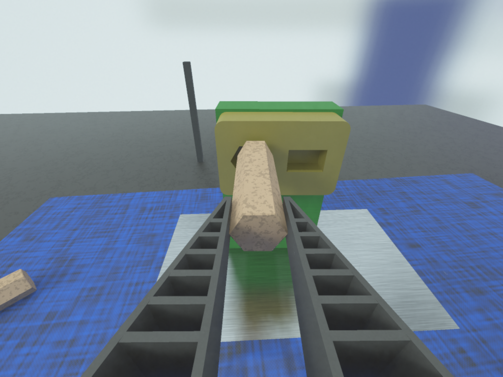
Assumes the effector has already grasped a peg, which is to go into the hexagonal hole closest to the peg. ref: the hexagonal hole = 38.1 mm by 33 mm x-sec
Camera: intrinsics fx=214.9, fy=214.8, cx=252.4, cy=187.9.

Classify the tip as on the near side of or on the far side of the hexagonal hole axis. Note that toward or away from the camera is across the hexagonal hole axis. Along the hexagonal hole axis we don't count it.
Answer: near side
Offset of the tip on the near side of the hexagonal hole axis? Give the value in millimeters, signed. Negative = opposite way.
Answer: +9.4
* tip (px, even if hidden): (255,155)
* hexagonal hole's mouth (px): (248,161)
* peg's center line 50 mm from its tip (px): (256,181)
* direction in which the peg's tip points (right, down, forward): [-0.01, -0.55, 0.83]
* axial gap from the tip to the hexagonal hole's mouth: 5.7 mm
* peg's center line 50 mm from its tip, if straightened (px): (256,181)
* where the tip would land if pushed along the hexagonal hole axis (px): (255,152)
